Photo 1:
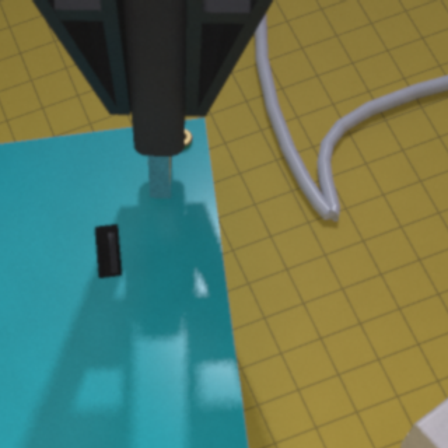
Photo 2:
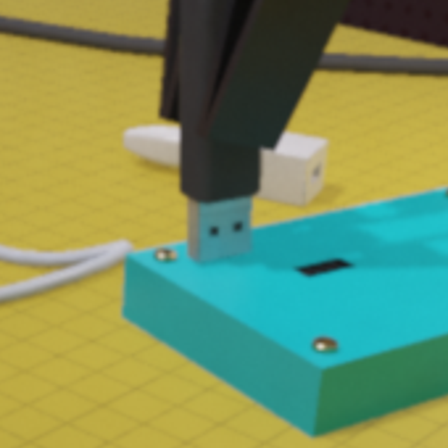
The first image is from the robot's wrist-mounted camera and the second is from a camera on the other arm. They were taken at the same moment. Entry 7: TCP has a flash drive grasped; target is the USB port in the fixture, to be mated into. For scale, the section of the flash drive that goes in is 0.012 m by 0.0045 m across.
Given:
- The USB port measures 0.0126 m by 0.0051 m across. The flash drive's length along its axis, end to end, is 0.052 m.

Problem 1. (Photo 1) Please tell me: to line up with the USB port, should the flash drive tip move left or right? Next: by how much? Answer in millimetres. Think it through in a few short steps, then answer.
Lower end at [161, 175], USB port at [108, 250]
Gap along the axis ≈ 1.1 mm
Pushed straight in, it lands at [161, 178]
Its miss has a component of 65.2 px right
Scale that way ≈ 4.77 px/mm
Offset = 65.2 / 4.77 = 13.7 mm
So: 13.7 mm left
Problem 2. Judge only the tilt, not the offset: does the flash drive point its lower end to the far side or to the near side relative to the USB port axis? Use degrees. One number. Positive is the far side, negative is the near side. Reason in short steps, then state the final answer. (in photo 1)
Lower end at [161, 175]
30 mm back along its center line: [157, 43]
If it were straight, that would be at [146, 50]
The difference has a component of 4.3 px to the far side
At about 4.64 px/mm, that's 4.3 / 4.64 = 0.9 mm
Its top leans asin(0.9 / 30) = 2° that way, so its lower end points to the near side
So: -2
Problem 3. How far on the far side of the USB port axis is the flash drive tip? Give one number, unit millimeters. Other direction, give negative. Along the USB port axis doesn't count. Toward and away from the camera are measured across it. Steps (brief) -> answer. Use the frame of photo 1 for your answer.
Photo 1: lower end at [161, 175], USB port at [108, 250]
Photo 2: lower end at [218, 254], USB port at [324, 267]
Let g be the gap along the axis, d the offset away from photo 1's camera, and s the offset to the right in photo 1
s ≈ 13.7 mm
In photo 1 it looks 11.9 mm out along the axis: 0.59 g + 0.81 d - 0.06 s = 11.9
In photo 2 it looks 0.2 mm out along the axis: 0.93 g - 0.27 d + 0.24 s = 0.2
Solving: g = 1.0 mm, d = 15.0 mm
So: +15.0
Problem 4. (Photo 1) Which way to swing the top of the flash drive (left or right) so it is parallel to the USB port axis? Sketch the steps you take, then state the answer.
Lower end at [161, 175]
30 mm back along its center line: [157, 43]
If it were straight, that would be at [146, 50]
The difference has a component of 12.6 px right
At about 5.88 px/mm, that's 12.6 / 5.88 = 2.1 mm
Its top leans asin(2.1 / 30) = 4° that way, so its lower end points left
So: Left
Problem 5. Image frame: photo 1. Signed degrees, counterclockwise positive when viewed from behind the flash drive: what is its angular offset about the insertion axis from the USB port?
-6
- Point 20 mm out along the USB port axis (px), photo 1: [90, 183]
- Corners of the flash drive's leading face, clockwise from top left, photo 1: [151, 152], [172, 152], [171, 198], [149, 198]
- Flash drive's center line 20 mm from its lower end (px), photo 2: [220, 151]
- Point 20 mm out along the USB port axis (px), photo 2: [338, 166]
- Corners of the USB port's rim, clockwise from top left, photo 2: [290, 268], [339, 257], [357, 266], [308, 277]
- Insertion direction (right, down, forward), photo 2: [-0.05, 0.87, 0.49]
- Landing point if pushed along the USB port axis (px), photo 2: [218, 259]
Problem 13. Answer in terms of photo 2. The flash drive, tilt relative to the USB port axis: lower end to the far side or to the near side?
Near side
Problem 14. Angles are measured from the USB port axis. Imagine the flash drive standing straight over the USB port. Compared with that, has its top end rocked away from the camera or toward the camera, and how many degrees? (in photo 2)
Away from the camera, 2 degrees.
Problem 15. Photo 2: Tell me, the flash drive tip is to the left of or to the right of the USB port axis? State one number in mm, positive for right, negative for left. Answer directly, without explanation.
-20.2
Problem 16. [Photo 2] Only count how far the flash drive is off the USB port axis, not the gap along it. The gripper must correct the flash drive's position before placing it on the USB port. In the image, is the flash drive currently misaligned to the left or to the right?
To the left
